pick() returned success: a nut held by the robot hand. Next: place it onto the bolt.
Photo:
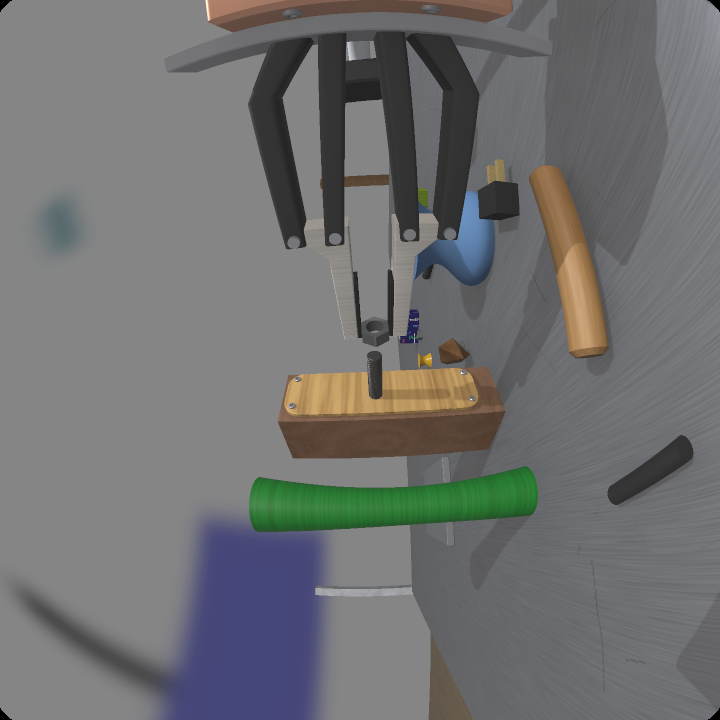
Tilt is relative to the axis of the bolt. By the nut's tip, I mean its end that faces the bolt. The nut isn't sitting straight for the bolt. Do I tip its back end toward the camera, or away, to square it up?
Away
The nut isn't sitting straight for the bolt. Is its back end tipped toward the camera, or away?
Toward
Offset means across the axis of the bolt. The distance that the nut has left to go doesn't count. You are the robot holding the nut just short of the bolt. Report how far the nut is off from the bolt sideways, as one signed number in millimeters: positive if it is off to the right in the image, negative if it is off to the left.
+0.9 mm
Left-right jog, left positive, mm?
0.9 mm
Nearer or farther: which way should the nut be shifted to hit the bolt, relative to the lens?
Nearer
